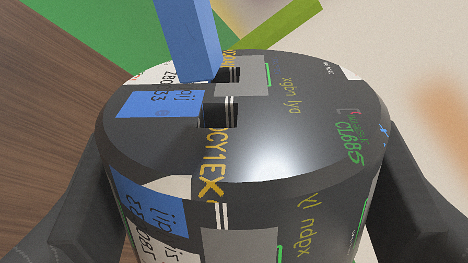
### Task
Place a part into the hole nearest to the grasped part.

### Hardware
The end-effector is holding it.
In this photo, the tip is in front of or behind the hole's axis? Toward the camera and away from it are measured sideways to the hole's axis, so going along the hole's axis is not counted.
Behind
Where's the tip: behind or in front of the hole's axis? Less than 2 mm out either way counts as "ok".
ok
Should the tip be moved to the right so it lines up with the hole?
Yes
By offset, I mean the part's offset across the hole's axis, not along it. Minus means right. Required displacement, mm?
-2.0 mm
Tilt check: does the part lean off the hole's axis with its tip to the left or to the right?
Right
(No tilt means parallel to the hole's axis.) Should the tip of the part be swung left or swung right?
It should be swung left.
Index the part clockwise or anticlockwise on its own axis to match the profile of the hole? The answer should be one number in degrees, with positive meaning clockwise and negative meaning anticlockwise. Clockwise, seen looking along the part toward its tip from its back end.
-8
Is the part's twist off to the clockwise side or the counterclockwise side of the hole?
clockwise
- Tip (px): [203, 73]
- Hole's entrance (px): [218, 114]
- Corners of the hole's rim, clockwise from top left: [202, 103], [238, 102], [236, 127], [196, 128]
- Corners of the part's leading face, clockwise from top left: [195, 67], [221, 63], [212, 80], [184, 83]
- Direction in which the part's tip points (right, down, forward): [0.21, 0.82, 0.53]
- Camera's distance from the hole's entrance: 5.7 cm
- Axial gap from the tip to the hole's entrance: 7.8 mm
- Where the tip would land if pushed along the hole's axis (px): [207, 113]
